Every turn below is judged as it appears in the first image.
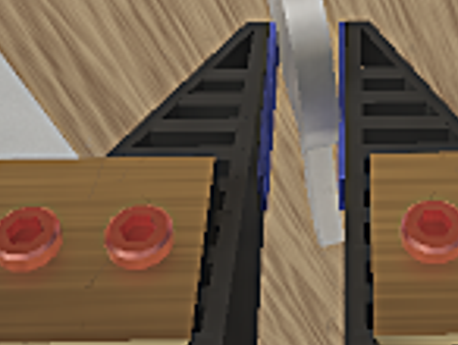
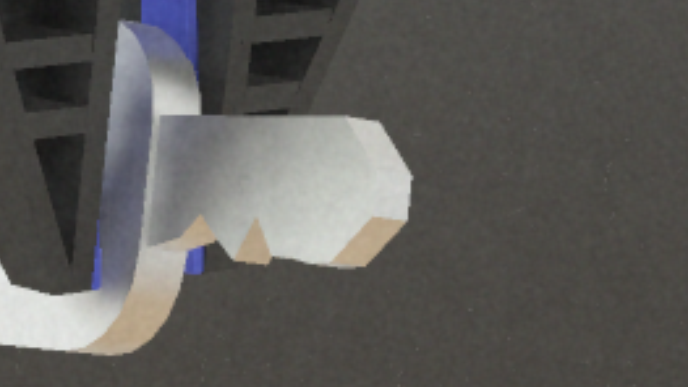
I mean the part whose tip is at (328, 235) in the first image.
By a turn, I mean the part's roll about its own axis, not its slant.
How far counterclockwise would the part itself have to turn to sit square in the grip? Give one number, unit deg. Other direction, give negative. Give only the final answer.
-13
